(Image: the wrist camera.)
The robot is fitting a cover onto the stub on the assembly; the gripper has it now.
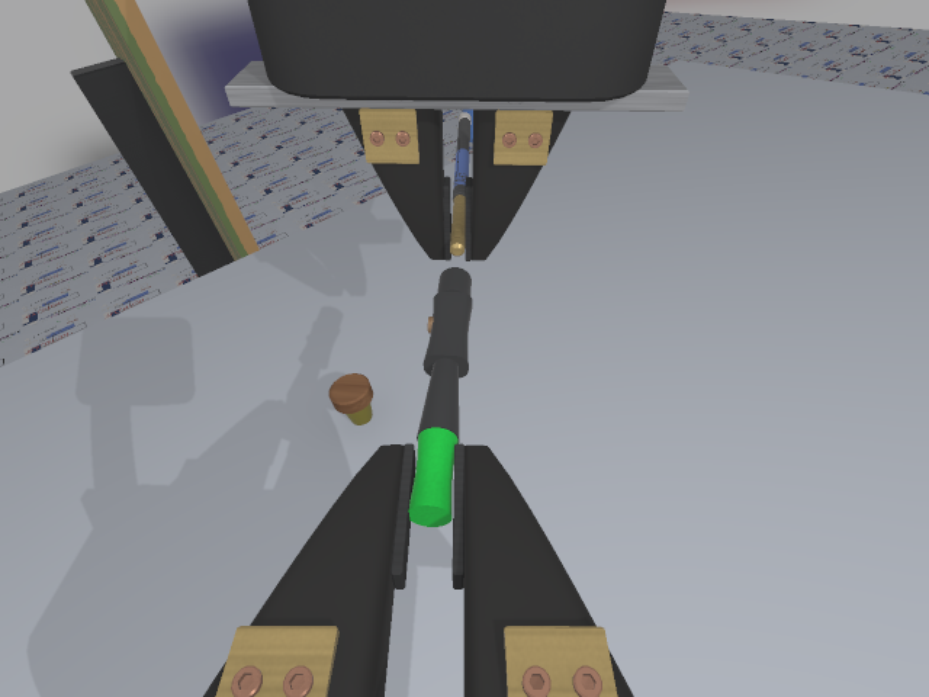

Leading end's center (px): (455, 280)
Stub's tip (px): (457, 251)
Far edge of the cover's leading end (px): (454, 292)
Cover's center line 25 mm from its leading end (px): (450, 327)
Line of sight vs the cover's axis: 37°
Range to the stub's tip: 18.5 cm
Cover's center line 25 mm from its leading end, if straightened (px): (452, 326)
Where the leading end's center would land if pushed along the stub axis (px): (456, 257)
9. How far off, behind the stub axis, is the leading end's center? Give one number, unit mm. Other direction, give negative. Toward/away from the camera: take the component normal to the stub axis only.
2.6
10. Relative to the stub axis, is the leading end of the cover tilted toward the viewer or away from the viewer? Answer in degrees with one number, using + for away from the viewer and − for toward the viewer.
-1
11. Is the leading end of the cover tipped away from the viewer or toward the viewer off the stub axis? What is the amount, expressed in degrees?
Toward, 1°
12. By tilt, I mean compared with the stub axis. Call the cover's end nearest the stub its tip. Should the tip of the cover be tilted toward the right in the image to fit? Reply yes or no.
no
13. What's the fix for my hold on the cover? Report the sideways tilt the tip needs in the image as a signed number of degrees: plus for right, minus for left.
-2°
